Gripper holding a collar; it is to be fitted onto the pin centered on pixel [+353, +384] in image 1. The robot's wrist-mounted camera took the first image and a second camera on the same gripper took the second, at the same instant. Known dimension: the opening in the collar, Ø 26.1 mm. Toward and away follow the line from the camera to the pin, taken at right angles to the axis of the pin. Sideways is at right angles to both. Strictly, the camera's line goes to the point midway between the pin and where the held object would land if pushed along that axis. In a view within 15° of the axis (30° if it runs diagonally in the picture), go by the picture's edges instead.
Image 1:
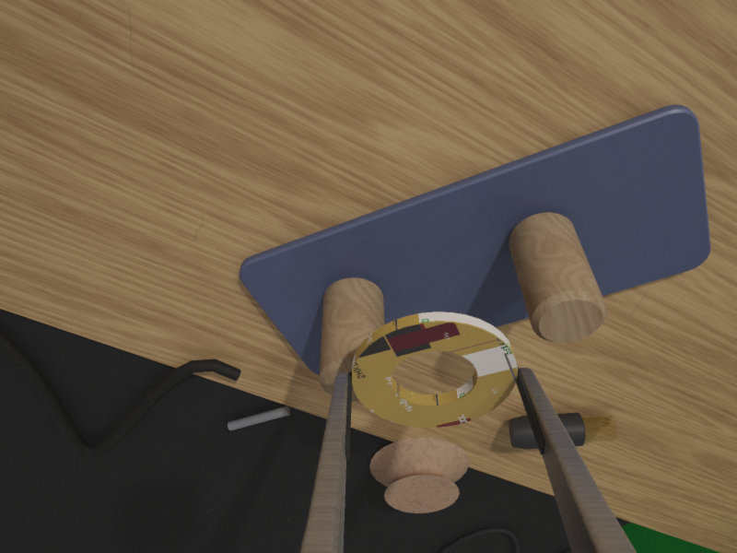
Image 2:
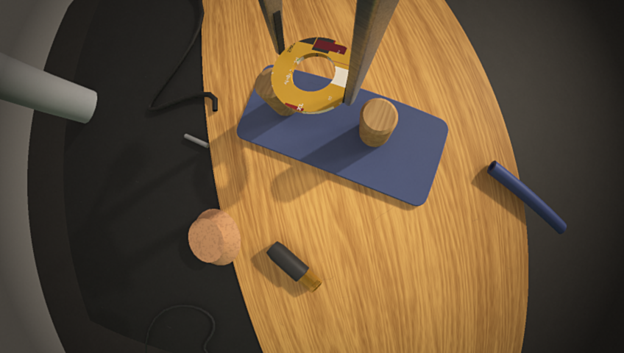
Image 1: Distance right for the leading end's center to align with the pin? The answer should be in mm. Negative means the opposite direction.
-26
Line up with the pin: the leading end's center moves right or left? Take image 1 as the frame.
Left
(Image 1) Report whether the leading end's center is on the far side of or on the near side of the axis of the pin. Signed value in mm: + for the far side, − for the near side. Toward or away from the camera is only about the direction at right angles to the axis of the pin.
-18
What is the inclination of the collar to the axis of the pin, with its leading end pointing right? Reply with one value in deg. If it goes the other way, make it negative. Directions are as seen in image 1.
+1
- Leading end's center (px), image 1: x=433, y=368
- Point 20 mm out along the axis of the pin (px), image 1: x=353, y=434
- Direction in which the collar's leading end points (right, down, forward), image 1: [0.00, -0.67, 0.74]
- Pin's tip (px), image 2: x=269, y=81
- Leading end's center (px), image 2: x=314, y=74
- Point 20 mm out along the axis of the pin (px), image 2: x=257, y=67
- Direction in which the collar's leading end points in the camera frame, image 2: [0.19, 0.07, 0.98]
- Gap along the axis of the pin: 10 mm
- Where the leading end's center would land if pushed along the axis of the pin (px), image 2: x=316, y=81
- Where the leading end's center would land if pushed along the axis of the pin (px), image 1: x=430, y=344
